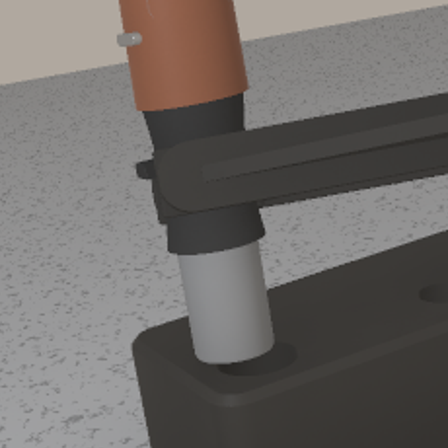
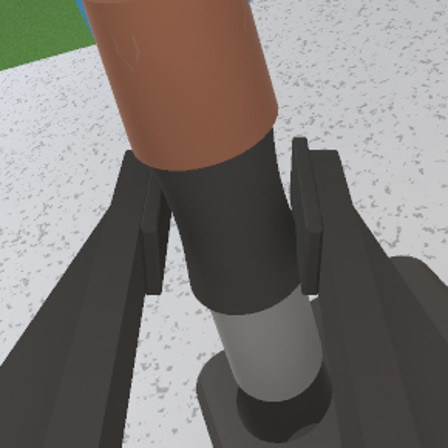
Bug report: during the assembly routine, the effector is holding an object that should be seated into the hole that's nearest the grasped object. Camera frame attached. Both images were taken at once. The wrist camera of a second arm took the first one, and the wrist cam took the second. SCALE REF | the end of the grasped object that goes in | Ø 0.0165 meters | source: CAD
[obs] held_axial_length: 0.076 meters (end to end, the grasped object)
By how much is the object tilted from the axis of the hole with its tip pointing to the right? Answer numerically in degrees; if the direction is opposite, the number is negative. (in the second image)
-5
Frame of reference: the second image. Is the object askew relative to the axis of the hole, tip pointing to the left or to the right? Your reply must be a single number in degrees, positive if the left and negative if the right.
+5
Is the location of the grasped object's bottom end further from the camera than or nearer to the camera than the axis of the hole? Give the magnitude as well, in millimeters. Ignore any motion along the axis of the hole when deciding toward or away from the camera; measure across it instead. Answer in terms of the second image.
4.0 mm further
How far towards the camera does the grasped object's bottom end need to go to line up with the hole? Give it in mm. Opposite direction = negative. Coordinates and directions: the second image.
+4.0
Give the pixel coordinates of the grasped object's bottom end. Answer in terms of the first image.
[235, 350]
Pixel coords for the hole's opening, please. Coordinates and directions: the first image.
[257, 358]
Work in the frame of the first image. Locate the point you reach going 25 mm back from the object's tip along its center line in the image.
[215, 232]
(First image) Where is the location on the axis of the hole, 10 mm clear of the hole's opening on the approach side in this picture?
[250, 313]
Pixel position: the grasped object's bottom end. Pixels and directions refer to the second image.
[277, 359]
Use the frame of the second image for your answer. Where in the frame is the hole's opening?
[283, 391]
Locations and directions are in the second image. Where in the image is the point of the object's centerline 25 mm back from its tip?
[245, 255]
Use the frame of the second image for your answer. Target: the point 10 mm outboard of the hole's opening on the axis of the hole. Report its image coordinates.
[266, 353]
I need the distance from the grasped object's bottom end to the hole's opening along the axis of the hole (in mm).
2.7
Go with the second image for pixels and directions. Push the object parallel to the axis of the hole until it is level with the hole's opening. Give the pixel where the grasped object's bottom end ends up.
[282, 369]
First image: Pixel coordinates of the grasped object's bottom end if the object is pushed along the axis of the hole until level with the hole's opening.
[237, 362]
